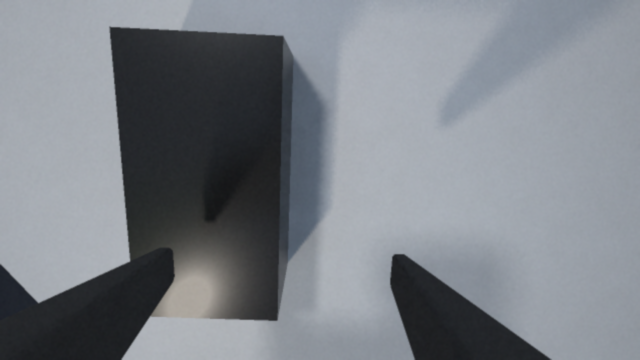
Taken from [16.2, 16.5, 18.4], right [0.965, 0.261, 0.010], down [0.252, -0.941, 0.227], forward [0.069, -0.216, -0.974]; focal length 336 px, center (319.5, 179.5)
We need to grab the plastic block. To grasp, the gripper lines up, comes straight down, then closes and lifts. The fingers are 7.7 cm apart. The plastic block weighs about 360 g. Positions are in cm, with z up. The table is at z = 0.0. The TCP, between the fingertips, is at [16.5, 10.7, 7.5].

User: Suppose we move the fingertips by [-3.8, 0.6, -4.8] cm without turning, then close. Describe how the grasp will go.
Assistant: It's held firmly, and lifts cleanly.

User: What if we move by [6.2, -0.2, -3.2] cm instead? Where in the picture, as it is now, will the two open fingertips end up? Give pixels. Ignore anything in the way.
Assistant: [335, 267] and [500, 271]

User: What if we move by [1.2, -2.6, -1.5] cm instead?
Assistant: [206, 309] and [390, 313]

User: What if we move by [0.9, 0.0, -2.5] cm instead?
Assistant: [219, 241] and [398, 246]

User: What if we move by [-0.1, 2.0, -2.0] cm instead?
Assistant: [199, 195] and [392, 201]
